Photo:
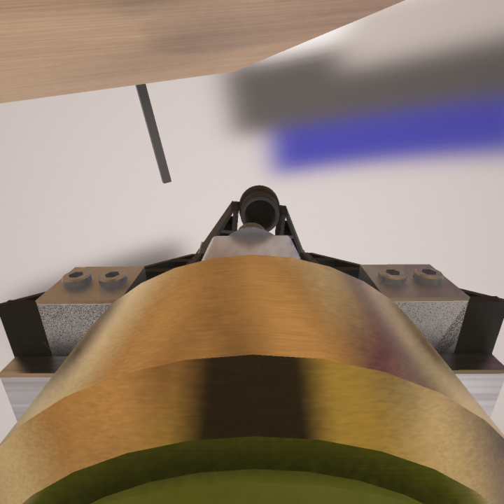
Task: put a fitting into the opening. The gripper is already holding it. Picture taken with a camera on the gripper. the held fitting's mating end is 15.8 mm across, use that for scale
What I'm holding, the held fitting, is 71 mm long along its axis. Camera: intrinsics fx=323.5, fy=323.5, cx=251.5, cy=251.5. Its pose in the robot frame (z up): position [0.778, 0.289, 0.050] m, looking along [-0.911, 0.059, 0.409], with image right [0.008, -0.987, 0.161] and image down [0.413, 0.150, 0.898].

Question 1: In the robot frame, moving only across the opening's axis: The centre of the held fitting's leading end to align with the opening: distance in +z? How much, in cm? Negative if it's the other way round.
-0.28

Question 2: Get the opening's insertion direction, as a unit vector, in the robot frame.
[-1.00, 0.00, 0.04]

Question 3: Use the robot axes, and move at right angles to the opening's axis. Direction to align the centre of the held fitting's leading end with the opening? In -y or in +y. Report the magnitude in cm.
-y, 0.55 cm

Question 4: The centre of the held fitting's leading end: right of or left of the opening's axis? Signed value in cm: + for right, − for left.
-0.51

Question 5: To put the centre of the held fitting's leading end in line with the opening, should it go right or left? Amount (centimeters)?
right, 0.51 cm

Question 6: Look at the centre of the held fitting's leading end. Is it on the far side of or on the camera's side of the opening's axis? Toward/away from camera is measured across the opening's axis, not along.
far side

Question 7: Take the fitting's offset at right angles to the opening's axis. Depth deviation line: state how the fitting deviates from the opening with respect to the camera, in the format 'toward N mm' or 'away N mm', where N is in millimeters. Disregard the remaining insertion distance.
away 3.5 mm

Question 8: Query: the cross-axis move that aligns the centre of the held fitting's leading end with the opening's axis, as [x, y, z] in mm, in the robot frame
[-0.1, -5.5, -2.8]
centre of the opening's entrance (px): [260, 215]
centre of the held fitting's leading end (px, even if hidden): [251, 236]
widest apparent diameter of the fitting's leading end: 30 px
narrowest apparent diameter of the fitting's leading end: 28 px
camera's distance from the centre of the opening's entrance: 18.9 cm
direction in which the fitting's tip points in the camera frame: [0.00, -0.38, 0.93]
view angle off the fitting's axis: 20°
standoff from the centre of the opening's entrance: 2.68 cm
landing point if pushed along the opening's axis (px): [251, 221]
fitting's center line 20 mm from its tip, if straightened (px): [251, 251]
